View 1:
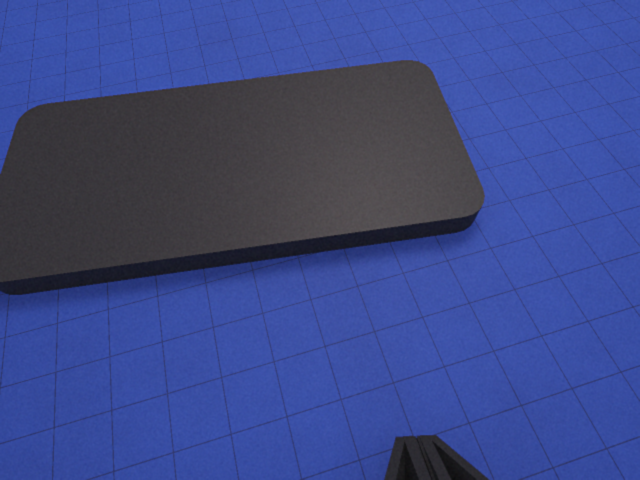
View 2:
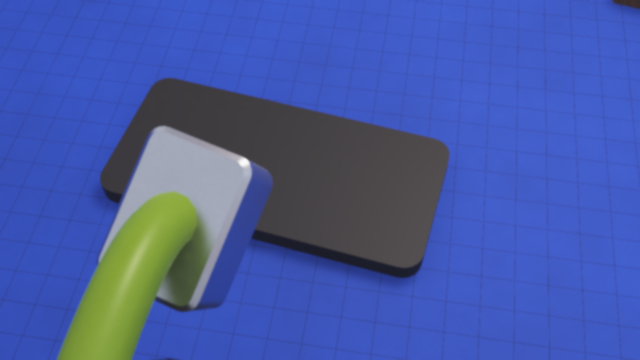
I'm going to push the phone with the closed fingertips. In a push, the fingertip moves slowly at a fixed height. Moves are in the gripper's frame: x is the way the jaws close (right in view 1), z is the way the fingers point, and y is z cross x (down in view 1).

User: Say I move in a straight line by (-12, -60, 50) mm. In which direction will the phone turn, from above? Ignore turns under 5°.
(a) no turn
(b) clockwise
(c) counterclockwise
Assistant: c
